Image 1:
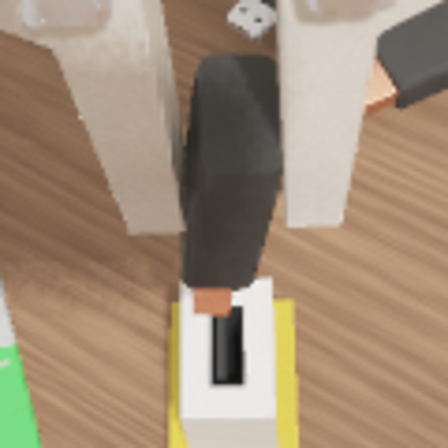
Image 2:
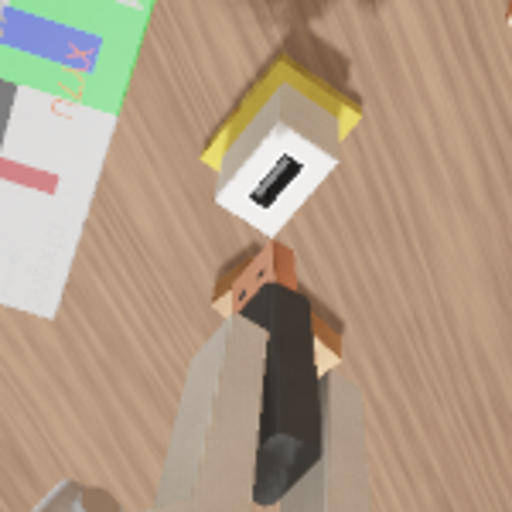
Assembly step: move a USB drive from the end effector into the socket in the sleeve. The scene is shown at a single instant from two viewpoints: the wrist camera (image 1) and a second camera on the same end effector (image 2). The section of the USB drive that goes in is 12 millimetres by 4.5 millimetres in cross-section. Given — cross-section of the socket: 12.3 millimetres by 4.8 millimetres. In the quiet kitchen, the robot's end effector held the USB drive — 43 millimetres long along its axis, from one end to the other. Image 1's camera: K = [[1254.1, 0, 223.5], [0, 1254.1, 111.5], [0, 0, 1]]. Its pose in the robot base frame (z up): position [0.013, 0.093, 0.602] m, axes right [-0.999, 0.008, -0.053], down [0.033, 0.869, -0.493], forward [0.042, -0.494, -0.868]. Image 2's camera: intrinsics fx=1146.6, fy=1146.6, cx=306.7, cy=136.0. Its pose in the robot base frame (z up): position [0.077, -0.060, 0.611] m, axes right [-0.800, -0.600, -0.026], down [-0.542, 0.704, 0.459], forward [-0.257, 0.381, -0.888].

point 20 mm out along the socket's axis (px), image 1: (219, 296)
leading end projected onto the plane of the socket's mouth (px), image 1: (222, 347)
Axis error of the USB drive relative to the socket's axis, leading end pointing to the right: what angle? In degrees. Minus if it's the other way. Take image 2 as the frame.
-5.9
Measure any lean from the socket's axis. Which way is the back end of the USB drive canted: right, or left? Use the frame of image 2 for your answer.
It's canted right.
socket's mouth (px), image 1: (227, 346)
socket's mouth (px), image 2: (275, 182)
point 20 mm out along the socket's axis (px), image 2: (269, 239)
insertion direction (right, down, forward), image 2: [0.03, -0.46, 0.89]
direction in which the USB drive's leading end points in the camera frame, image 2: [-0.07, -0.54, 0.84]
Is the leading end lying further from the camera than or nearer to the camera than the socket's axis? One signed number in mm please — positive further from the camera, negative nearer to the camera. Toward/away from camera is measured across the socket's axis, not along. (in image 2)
-0.2
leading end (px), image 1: (209, 271)
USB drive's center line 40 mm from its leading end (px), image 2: (272, 454)
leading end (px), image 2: (262, 267)
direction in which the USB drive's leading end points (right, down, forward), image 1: [-0.08, 0.48, 0.88]
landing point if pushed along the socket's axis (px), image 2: (271, 180)
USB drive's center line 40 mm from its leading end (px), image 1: (237, 125)
